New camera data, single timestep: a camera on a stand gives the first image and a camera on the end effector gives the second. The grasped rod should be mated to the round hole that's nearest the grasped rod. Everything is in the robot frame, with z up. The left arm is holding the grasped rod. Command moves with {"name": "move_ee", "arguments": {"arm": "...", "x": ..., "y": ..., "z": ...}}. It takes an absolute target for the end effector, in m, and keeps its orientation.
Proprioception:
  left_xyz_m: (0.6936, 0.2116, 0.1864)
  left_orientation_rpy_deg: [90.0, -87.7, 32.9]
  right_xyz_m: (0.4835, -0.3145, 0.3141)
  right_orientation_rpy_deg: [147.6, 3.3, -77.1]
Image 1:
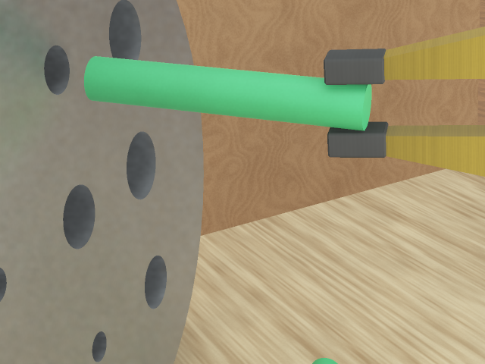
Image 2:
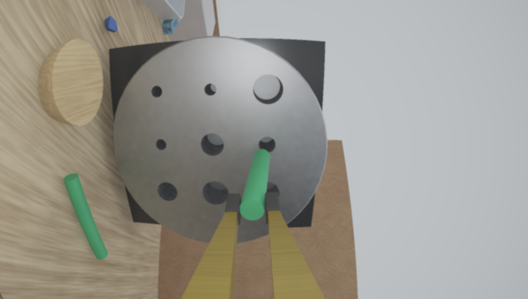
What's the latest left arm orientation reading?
[90.0, -87.7, 32.9]
